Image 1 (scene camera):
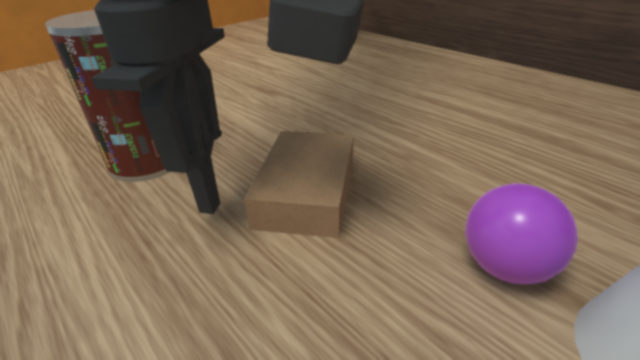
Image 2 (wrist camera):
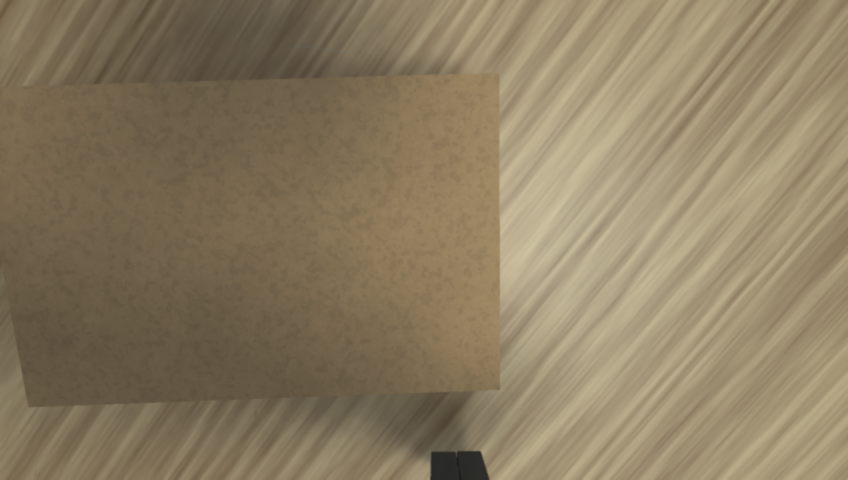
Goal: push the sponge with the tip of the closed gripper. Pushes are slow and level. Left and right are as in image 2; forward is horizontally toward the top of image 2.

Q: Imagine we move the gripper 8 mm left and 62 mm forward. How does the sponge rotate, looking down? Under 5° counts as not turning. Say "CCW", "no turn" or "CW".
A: CCW
